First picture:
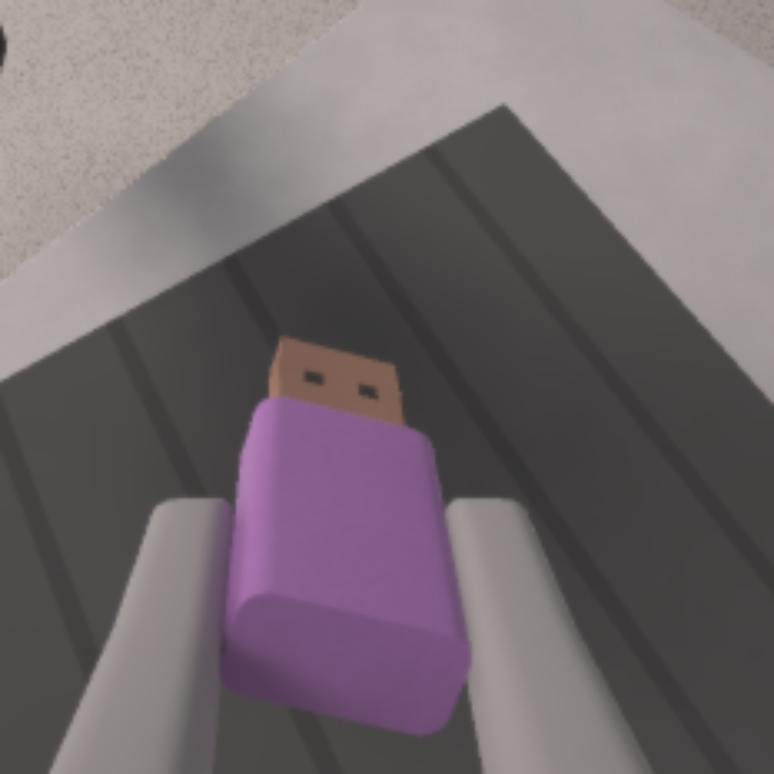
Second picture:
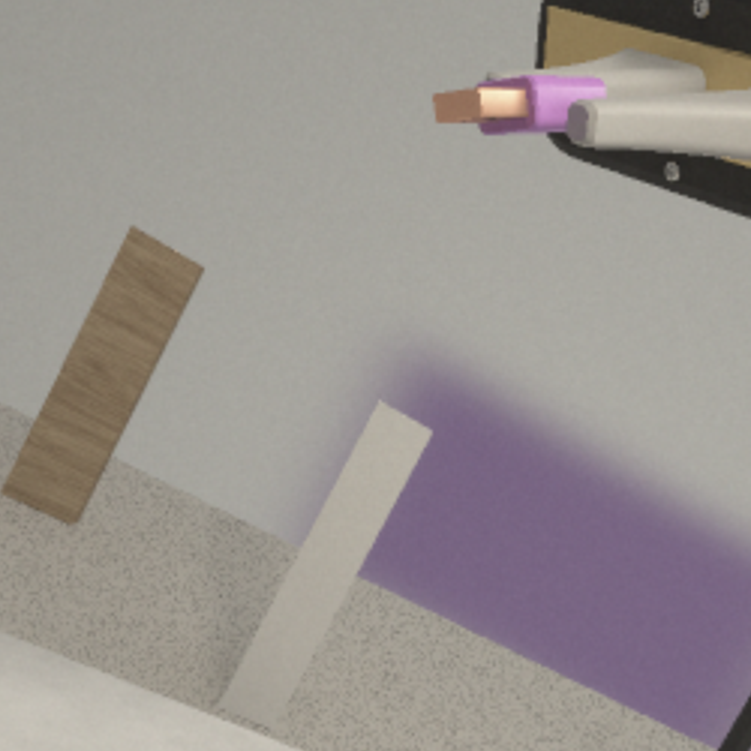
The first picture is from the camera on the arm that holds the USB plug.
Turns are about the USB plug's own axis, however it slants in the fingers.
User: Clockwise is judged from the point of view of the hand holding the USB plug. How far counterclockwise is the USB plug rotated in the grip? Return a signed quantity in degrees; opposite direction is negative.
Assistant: -16

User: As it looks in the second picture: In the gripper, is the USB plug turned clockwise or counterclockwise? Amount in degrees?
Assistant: Counterclockwise, 16°

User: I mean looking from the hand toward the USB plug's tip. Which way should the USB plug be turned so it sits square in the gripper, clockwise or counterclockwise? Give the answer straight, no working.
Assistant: Counterclockwise

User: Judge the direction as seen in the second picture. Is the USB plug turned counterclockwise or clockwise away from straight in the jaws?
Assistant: Counterclockwise

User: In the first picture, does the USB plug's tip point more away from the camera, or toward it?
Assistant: Away
